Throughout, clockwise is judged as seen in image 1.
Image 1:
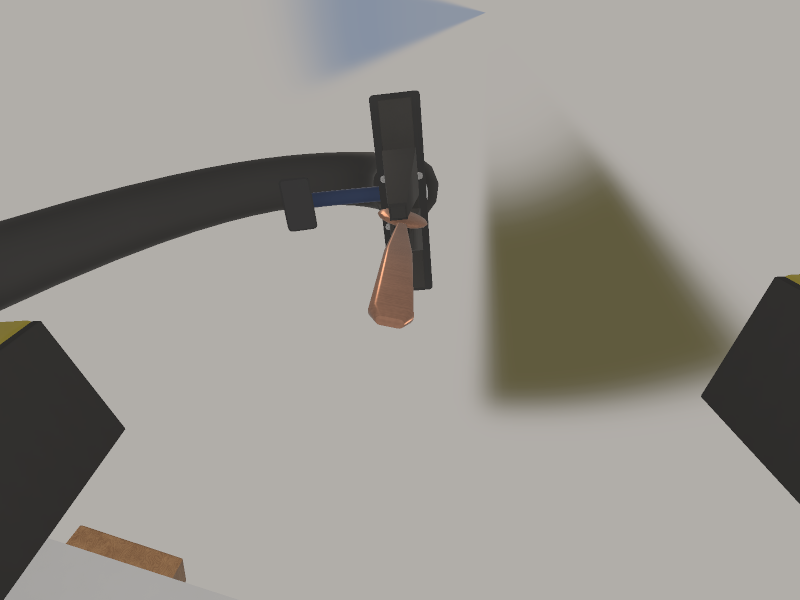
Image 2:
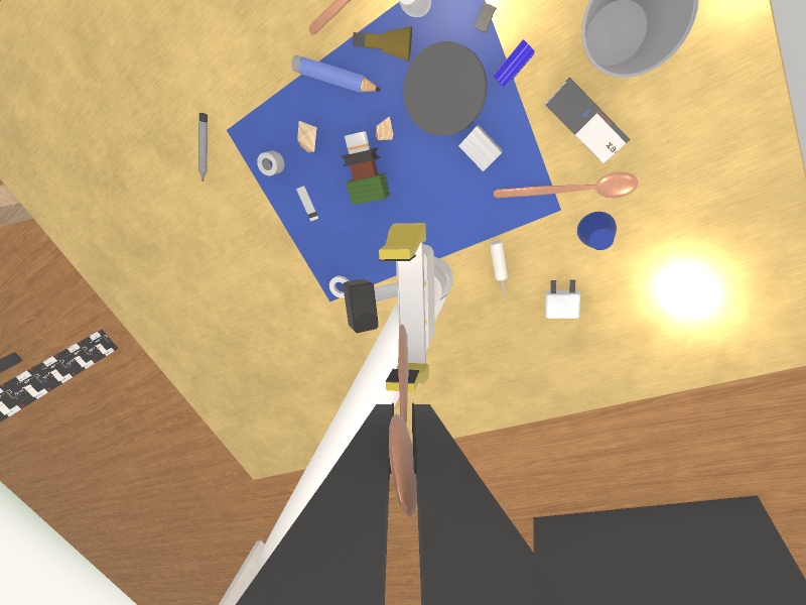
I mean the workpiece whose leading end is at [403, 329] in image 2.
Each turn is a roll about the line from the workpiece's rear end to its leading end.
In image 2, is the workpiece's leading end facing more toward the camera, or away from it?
away

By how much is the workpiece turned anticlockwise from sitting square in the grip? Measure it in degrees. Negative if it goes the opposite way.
-17
